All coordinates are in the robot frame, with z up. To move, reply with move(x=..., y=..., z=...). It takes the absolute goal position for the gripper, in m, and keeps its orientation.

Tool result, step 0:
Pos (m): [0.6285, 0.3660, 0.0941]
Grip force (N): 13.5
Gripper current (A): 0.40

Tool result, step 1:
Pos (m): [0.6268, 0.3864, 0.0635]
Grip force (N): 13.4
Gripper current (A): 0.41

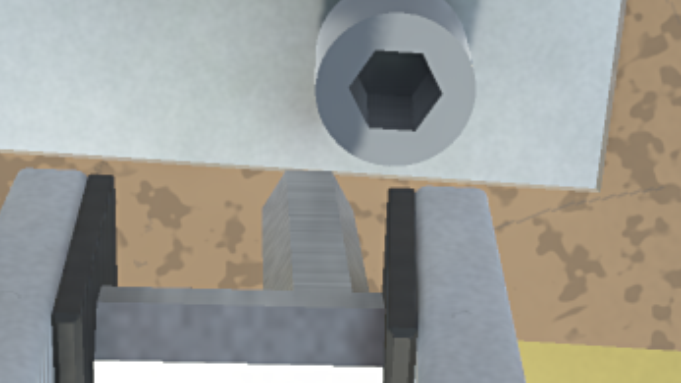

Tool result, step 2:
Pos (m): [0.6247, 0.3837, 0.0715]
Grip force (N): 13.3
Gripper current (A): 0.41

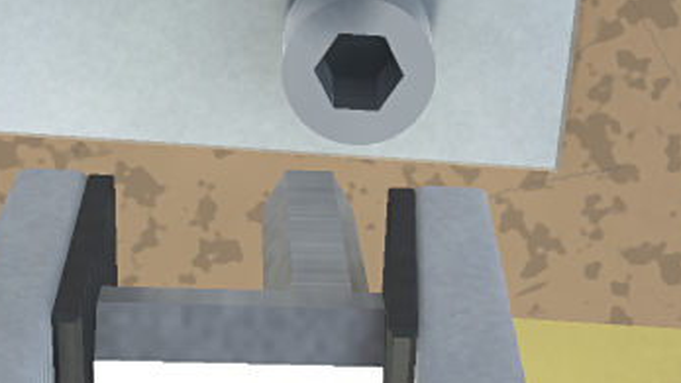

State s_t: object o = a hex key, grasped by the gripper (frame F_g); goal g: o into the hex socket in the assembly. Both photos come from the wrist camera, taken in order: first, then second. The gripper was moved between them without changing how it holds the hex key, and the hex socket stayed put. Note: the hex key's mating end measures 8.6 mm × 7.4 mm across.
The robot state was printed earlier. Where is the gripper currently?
[0.6247, 0.3837, 0.0715]

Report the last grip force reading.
13.3 N

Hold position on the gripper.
move(x=0.6247, y=0.3837, z=0.0715)

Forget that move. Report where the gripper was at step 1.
[0.6268, 0.3864, 0.0635]
